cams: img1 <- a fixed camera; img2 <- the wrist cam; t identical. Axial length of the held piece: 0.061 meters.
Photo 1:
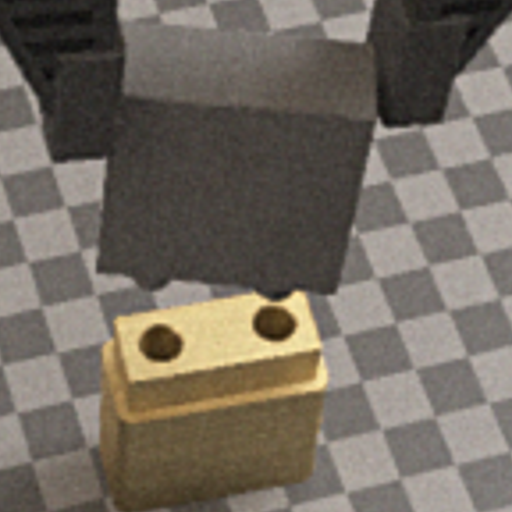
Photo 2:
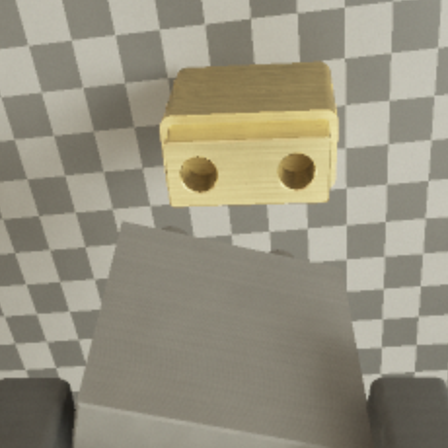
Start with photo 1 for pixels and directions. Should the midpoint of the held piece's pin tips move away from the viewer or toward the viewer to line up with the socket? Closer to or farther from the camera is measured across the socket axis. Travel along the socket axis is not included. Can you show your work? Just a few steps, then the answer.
Photo 1: tip at (212, 280), socket at (217, 333)
Photo 2: tip at (225, 254), socket at (247, 174)
Let g be the gap along the axis, d the offset away from photo 1's camera, and s the offset to the right in photo 1
s ≈ -1.9 mm
In photo 1 it looks 9.3 mm out along the axis: 0.55 g + 0.84 d = 9.3
In photo 2 it looks 15.8 mm out along the axis: 0.4 g - 0.9 d + 0.18 s = 15.8
Solving: g = 26.4 mm, d = -6.2 mm
Answer: away
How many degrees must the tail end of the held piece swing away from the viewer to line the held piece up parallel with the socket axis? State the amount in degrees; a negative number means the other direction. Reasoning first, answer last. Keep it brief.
Tip at (212, 280)
50 mm back along its center line: (240, 109)
If it were straight, that would be at (227, 109)
The difference has a component of 1.4 px away from the viewer
At about 4.79 px/mm, that's 1.4 / 4.79 = 0.3 mm
Its tail end leans asin(0.3 / 50) = 0° that way
Answer: 0
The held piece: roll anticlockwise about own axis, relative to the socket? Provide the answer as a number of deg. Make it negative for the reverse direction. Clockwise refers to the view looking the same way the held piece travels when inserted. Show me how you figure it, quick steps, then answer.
Across its tip, its midline runs from (129, 272) to (295, 287)
Matched to the socket, that would run from (131, 292) to (292, 268)
So it's rolled about 16° clockwise
Answer: -16
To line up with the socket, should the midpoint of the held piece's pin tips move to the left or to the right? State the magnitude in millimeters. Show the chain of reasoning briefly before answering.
Tip at (212, 280), socket at (217, 333)
Gap along the axis ≈ 26.5 mm
Pushed straight in, it lands at (205, 359)
Its miss has a component of 10.0 px to the left
Scale that way ≈ 5.33 px/mm
Offset = 10.0 / 5.33 = 1.9 mm
Answer: 1.9 mm right
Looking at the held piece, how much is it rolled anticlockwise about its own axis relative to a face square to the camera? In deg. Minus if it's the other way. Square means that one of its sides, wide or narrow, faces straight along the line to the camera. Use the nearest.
5
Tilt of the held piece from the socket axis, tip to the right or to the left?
left
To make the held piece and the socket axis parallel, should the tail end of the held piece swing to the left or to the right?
left
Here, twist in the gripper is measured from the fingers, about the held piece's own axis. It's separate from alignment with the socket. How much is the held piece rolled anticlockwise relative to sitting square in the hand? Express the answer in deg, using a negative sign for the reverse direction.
-14
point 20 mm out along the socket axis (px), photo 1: (223, 273)
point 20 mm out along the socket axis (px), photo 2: (244, 215)
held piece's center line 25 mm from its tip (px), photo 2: (223, 325)
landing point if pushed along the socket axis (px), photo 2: (232, 196)
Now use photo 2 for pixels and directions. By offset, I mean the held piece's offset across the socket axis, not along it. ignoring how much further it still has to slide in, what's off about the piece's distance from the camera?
it's too far
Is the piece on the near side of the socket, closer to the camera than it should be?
No
